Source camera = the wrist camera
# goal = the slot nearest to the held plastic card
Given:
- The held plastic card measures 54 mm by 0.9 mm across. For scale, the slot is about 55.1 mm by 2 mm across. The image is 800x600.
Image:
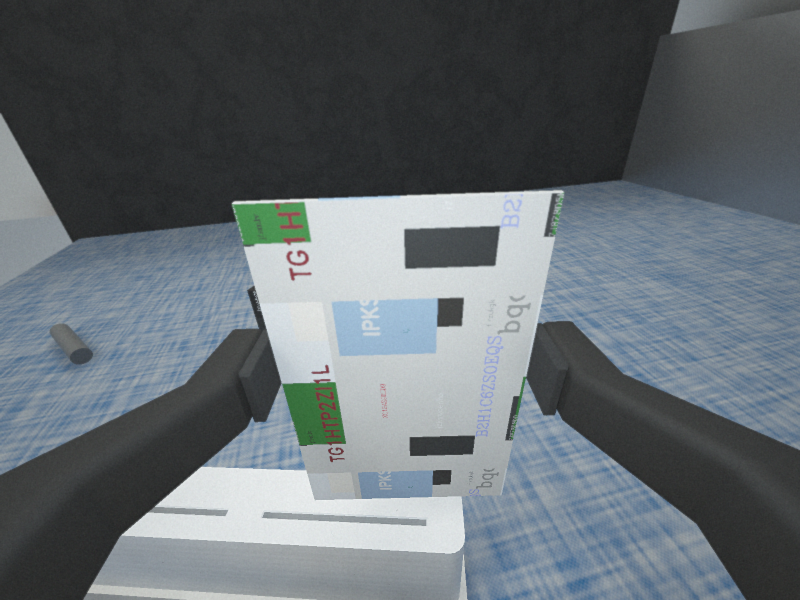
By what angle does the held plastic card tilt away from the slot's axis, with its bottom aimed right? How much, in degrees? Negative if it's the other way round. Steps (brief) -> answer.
Bottom at [407, 496]
50 mm back along its center line: [403, 364]
If it were straight, that would be at [399, 364]
The difference has a component of 3.1 px right
At about 4.58 px/mm, that's 3.1 / 4.58 = 0.7 mm
Its back end leans asin(0.7 / 50) = 1° that way, so its bottom points left
Final answer: -1
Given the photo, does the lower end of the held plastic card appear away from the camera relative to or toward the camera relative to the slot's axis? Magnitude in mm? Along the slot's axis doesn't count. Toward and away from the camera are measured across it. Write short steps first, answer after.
Bottom at [407, 496], slot at [343, 518]
Gap along the axis ≈ 19.2 mm
Pushed straight in, it lands at [409, 531]
Its miss has a component of 29.7 px toward the camera
Scale that way ≈ 3.23 px/mm
Offset = 29.7 / 3.23 = 9.2 mm
Final answer: toward, 9.2 mm
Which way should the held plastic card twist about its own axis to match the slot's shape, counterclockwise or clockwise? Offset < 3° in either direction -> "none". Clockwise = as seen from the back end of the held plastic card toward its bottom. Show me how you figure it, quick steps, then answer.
Across its bottom, its midline runs from [319, 498] to [496, 494]
Matched to the slot, that would run from [321, 492] to [497, 501]
So it's rolled about 4° counterclockwise
Final answer: clockwise
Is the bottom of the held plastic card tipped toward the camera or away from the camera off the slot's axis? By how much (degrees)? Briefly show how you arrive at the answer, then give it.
Bottom at [407, 496]
50 mm back along its center line: [403, 364]
If it were straight, that would be at [399, 364]
The difference has a component of 1.3 px toward the camera
At about 3.14 px/mm, that's 1.3 / 3.14 = 0.4 mm
Its back end leans asin(0.4 / 50) = 0° that way
Final answer: 0°
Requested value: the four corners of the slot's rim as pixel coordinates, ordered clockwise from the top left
[265, 511], [425, 518], [425, 525], [262, 517]
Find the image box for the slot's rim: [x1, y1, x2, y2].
[262, 511, 425, 525]
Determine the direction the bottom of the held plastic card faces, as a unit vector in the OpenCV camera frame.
[0.03, 0.86, 0.51]
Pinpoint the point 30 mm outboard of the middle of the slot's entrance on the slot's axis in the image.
[329, 461]
